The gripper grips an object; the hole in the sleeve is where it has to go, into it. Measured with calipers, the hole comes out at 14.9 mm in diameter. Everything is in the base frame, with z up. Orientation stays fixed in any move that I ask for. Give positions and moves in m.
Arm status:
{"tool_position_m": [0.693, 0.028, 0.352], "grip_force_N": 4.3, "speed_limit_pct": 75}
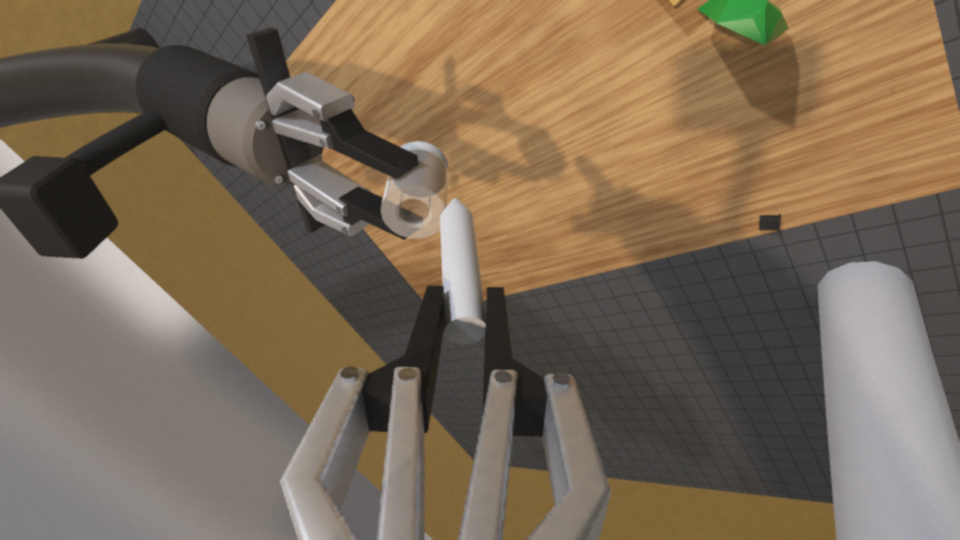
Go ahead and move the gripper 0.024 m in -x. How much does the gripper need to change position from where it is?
[-0.024, 0.000, 0.000]
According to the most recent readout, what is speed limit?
75%
